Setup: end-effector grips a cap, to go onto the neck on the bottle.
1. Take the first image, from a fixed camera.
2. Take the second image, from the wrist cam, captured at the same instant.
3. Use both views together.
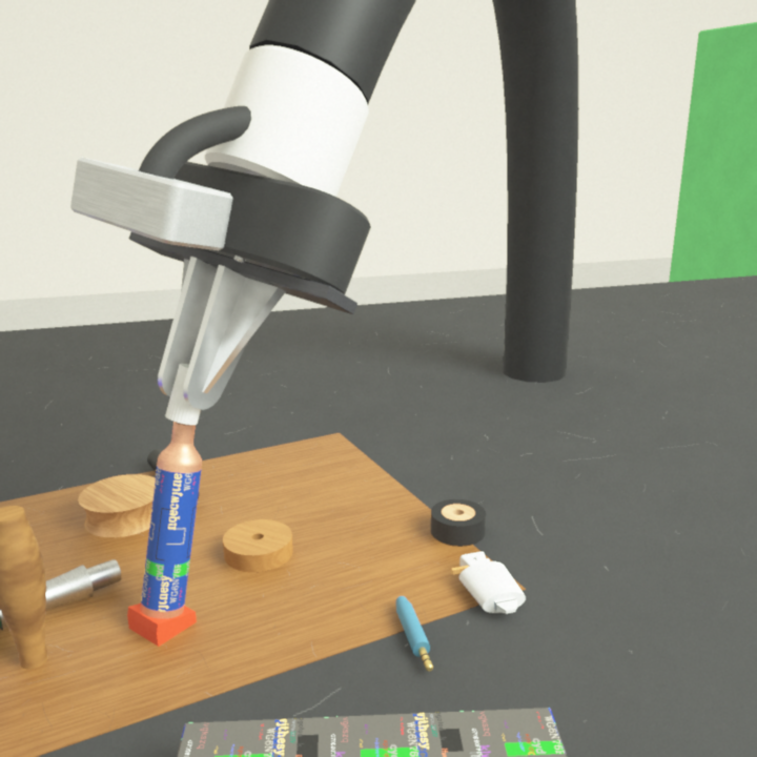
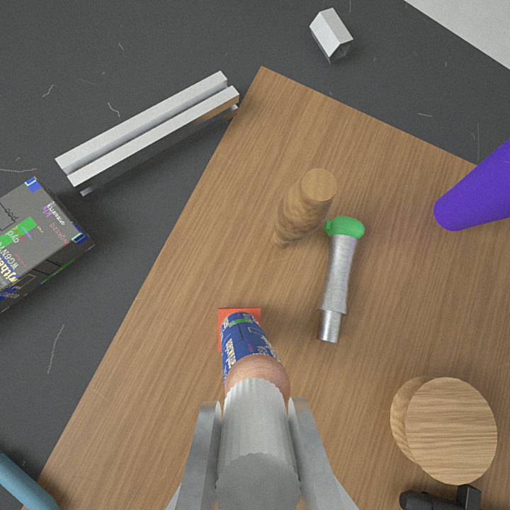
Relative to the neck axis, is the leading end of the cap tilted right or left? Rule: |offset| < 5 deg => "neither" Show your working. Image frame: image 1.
Leading end at (181, 419)
10 mm back along its center line: (186, 399)
If it were straight, that would be at (183, 399)
The difference has a component of 3.1 px right
At about 2.15 px/mm, that's 3.1 / 2.15 = 1.4 mm
Its tail end leans asin(1.4 / 10) = 8° that way, so its leading end points left
Answer: left

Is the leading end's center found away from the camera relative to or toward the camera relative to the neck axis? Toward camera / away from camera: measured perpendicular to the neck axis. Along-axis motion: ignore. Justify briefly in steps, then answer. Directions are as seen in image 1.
Image 1: leading end at (181, 419), neck at (184, 422)
Image 2: leading end at (254, 405), neck at (267, 421)
Let g be the gap along the axis, d the offset away from image 1's camera, and s the offset to the right in image 1
s ≈ -1.7 mm
In image 1 it looks 1.2 mm out along the axis: 0.98 g + 0.21 d = 1.2
In image 2 it looks -4.4 mm out along the axis: 0.49 g + 0.74 d + 0.47 s = -4.4
Solving: g = 2.6 mm, d = -6.6 mm
Answer: toward
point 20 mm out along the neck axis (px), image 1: (189, 382)
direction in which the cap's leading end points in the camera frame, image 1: [-0.28, 0.95, 0.09]
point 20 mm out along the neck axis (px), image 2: (283, 472)
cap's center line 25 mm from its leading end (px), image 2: (257, 487)
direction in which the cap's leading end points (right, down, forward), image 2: [-0.03, -0.13, 0.99]
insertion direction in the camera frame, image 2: [-0.12, -0.02, 0.99]
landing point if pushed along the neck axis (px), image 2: (253, 401)
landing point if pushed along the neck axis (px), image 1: (180, 424)
